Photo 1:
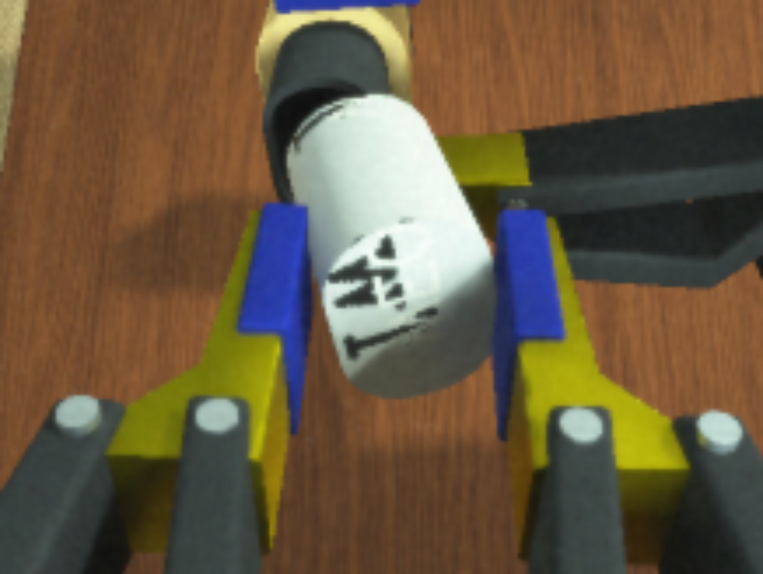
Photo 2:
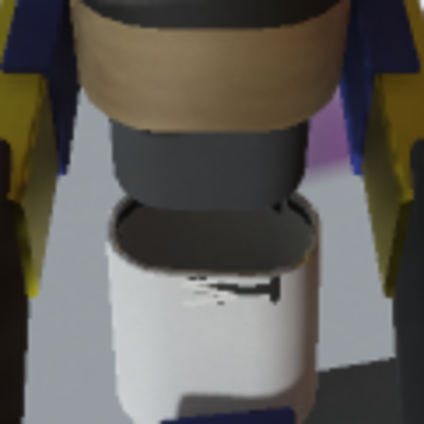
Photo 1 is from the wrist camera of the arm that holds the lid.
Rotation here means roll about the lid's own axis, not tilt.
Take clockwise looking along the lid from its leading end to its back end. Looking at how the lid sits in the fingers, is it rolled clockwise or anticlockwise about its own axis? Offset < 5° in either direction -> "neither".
clockwise

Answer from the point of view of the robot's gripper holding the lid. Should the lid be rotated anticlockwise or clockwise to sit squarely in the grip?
clockwise

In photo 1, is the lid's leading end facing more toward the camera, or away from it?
away

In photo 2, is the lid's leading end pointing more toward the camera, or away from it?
toward

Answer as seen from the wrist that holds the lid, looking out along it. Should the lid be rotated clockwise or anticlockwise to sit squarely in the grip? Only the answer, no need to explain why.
clockwise
